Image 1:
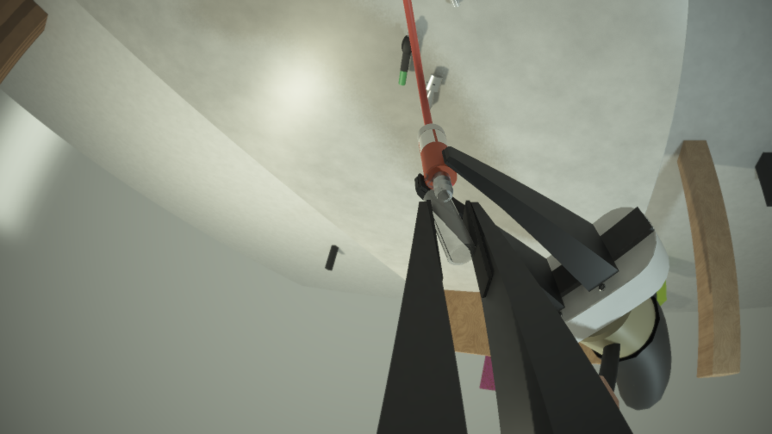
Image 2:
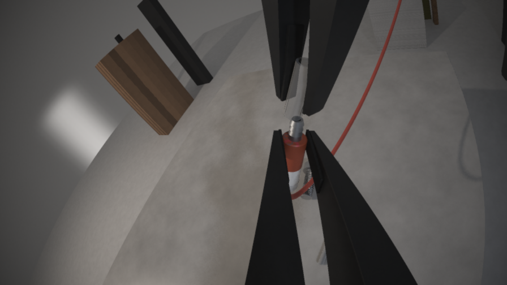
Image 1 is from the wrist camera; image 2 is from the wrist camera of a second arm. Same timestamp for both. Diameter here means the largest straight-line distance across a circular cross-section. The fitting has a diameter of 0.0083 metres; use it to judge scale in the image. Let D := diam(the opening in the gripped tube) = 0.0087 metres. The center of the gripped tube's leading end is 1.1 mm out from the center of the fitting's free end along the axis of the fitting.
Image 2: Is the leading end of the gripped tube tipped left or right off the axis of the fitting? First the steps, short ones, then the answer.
Leading end at (292,114)
30 mm back along its center line: (305,68)
If it were straight, that would be at (298,63)
The difference has a component of 8.2 px right
At about 2.07 px/mm, that's 8.2 / 2.07 = 4.0 mm
Its rear end leans asin(4.0 / 30) = 8° that way, so its leading end points left
Final answer: Left
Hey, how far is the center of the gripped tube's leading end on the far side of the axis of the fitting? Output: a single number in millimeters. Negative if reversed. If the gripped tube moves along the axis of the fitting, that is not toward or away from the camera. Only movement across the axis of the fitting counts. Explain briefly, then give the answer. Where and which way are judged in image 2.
Image 2: leading end at (292,114), fitting at (297,119)
Image 1: leading end at (435,197), fitting at (444,196)
Let g be the gap along the axis, d the offset away from image 2's camera, and s the offset to the right in image 2
s ≈ -3.1 mm
In image 2 it looks 2.3 mm out along the axis: 0.83 g + 0.56 d + 0.01 s = 2.3
In image 1 it looks -0.1 mm out along the axis: 0.62 g - 0.72 d - 0.31 s = -0.1
Solving: g = 1.1 mm, d = 2.5 mm
Final answer: 2.5
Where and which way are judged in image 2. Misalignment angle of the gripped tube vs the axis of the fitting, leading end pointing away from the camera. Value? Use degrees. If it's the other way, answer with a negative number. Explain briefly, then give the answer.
Leading end at (292,114)
30 mm back along its center line: (305,68)
If it were straight, that would be at (298,63)
The difference has a component of 2.6 px toward the camera
At about 0.7 px/mm, that's 2.6 / 0.7 = 3.7 mm
Its rear end leans asin(3.7 / 30) = 7° that way, so its leading end points away from the camera
Final answer: 7
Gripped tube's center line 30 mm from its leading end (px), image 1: (459,248)
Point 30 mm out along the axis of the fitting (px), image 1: (455,246)
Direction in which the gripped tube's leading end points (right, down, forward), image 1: [-0.18, -0.65, 0.74]
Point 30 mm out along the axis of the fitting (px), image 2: (304,68)
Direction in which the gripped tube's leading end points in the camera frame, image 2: [-0.10, 0.65, 0.75]
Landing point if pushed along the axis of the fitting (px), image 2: (292,115)
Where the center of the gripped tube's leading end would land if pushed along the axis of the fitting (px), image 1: (435,196)
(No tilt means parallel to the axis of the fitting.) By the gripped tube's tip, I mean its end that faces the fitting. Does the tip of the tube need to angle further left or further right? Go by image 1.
Further right
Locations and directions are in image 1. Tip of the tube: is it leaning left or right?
Left.
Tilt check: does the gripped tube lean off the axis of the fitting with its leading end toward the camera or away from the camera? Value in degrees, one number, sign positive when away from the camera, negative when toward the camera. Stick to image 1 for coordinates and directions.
-3
